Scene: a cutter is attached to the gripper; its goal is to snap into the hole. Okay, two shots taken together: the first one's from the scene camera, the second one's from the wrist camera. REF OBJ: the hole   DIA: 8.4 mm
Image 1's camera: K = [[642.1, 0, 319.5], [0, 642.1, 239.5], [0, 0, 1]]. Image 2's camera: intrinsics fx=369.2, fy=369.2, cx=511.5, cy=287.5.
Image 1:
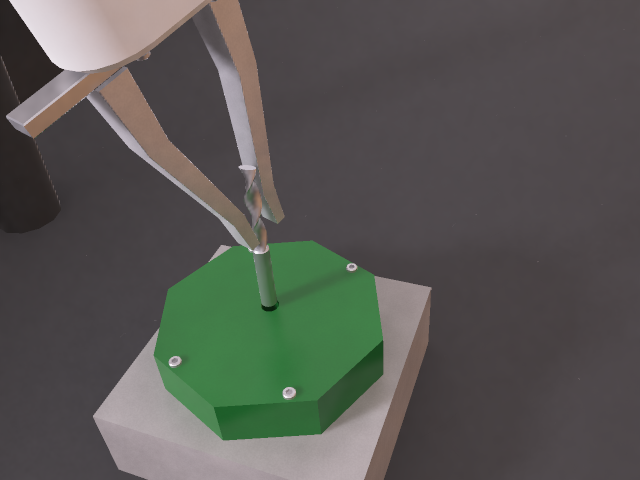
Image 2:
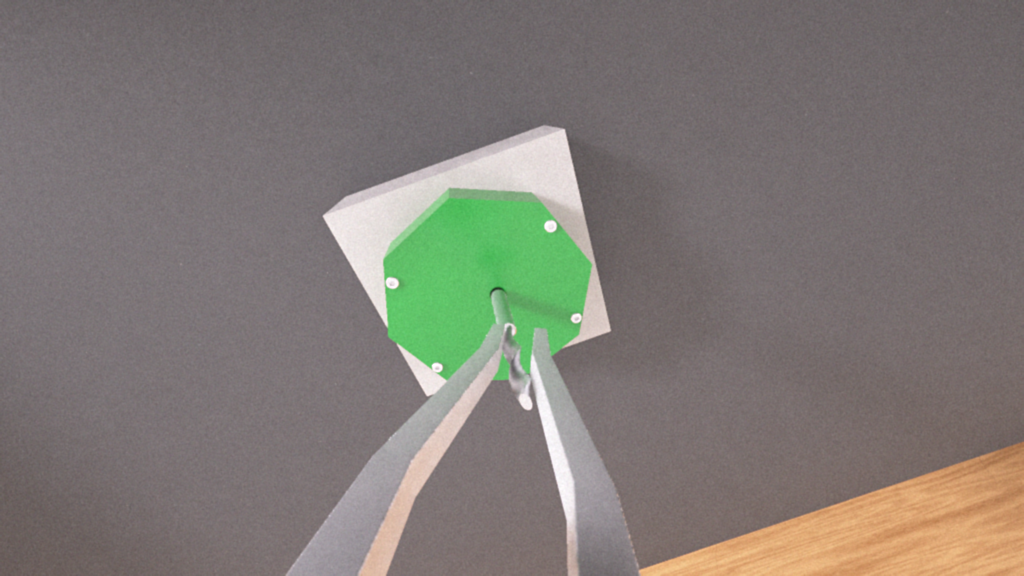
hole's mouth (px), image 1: (270, 304)
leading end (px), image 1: (269, 302)
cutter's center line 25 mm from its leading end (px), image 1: (263, 266)
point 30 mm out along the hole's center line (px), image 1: (262, 261)
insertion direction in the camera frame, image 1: [0.07, 0.77, 0.63]
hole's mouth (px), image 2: (498, 294)
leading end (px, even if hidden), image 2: (498, 295)
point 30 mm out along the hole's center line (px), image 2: (505, 322)
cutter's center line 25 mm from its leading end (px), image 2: (504, 318)
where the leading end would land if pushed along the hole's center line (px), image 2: (498, 294)
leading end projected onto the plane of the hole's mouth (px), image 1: (269, 304)

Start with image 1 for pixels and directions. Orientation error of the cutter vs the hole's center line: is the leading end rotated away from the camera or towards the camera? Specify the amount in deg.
0 degrees
